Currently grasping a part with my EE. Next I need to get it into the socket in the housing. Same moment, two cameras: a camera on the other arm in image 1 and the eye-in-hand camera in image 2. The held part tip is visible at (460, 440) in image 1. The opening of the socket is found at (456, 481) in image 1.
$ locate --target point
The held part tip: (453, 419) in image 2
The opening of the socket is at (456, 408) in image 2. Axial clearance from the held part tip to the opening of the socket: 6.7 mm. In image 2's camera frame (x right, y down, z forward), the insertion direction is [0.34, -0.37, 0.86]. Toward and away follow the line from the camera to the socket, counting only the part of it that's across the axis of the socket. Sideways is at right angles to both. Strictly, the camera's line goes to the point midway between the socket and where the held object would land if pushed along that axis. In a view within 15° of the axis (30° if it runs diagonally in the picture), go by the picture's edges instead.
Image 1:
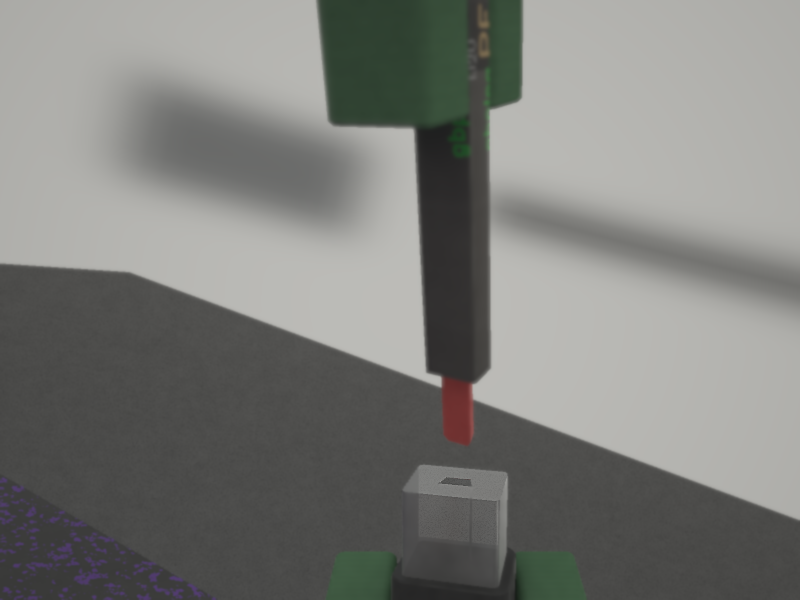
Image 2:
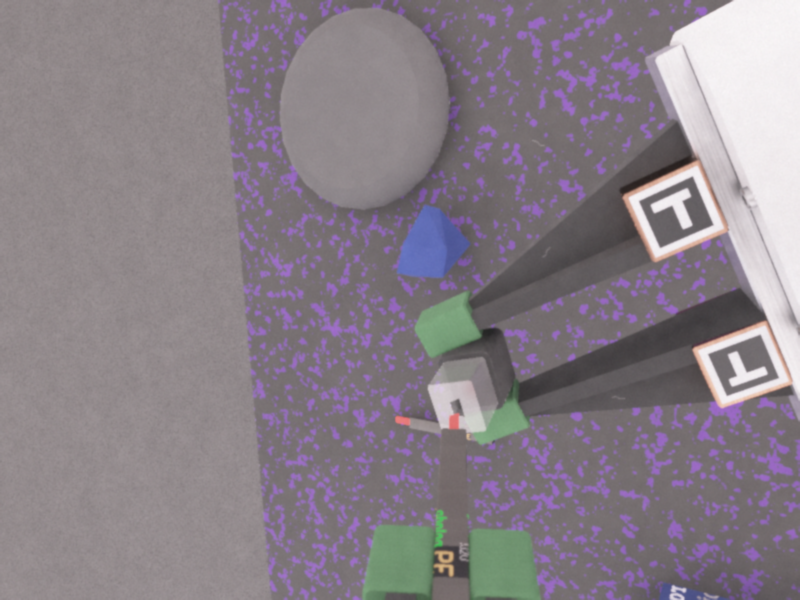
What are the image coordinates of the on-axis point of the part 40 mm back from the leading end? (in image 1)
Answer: (452, 158)
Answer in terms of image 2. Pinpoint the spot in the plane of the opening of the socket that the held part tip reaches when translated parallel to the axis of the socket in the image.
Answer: (461, 405)
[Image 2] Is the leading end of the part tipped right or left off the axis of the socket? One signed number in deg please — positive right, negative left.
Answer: -12
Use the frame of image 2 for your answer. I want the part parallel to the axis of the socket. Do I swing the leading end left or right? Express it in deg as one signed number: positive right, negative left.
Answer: 12
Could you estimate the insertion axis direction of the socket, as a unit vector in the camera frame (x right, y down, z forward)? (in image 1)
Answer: [0.00, 1.00, 0.10]
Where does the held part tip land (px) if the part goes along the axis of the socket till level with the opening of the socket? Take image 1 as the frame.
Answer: (459, 485)
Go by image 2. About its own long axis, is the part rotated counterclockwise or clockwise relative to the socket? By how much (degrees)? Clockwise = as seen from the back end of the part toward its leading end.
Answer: clockwise, 17°
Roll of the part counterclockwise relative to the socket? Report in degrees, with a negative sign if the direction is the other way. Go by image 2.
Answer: -17
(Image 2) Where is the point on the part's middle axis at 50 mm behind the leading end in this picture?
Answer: (451, 567)
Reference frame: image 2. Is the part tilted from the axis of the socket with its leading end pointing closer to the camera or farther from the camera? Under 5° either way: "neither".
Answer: farther
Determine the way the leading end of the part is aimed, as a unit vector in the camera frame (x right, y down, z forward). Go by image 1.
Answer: [0.05, 0.92, 0.38]
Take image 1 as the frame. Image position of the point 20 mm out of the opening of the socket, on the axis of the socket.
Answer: (458, 346)
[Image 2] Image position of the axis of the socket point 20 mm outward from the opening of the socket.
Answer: (430, 456)
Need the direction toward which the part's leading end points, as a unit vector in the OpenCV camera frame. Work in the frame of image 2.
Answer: [0.07, -0.29, 0.95]
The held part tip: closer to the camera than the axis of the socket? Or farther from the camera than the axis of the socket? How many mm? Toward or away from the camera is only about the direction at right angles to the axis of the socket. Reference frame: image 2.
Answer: closer, 2 mm
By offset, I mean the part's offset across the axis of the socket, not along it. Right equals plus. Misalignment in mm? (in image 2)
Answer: 1 mm
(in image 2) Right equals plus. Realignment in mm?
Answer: -1 mm
